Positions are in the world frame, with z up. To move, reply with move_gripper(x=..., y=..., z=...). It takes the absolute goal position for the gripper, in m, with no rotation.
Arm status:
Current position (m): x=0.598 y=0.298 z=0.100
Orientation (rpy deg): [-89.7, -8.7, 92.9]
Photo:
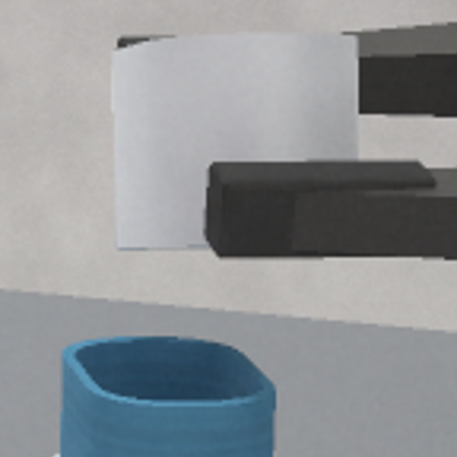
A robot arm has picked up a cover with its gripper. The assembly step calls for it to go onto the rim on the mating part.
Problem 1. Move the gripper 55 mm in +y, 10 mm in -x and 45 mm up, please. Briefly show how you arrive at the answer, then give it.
Now at x=0.598 y=0.298 z=0.100
Move by x=-0.010 y=0.055 z=0.045
x: 0.598 - 0.010 = 0.588
y: 0.298 + 0.055 = 0.353
z: 0.100 + 0.045 = 0.145
=> move_gripper(x=0.588, y=0.353, z=0.145)
